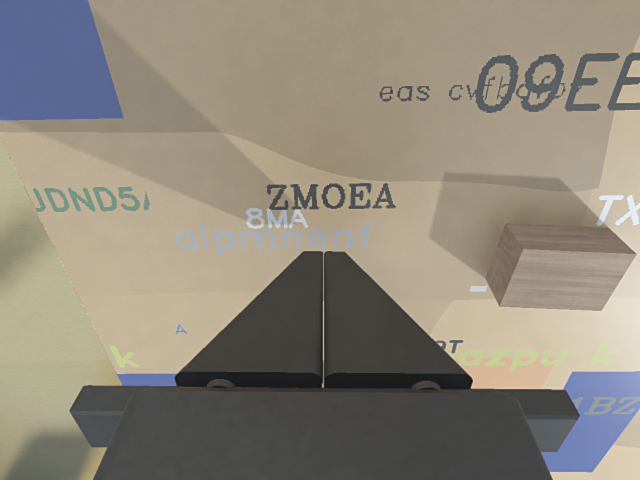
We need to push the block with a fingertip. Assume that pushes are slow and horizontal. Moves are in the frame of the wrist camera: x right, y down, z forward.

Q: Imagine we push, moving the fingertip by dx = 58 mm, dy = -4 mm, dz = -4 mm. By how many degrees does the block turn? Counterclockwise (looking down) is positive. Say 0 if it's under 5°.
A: -19
